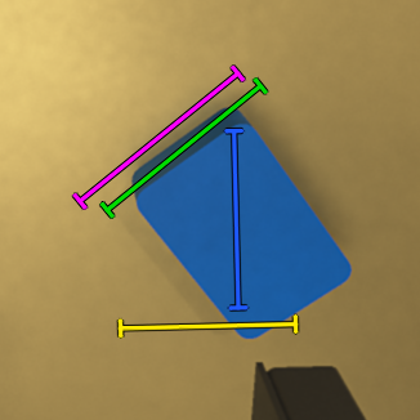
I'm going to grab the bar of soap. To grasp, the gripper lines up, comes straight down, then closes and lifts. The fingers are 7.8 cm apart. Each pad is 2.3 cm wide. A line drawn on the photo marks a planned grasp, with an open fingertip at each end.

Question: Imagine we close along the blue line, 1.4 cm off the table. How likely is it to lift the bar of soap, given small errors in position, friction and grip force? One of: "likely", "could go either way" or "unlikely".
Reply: unlikely
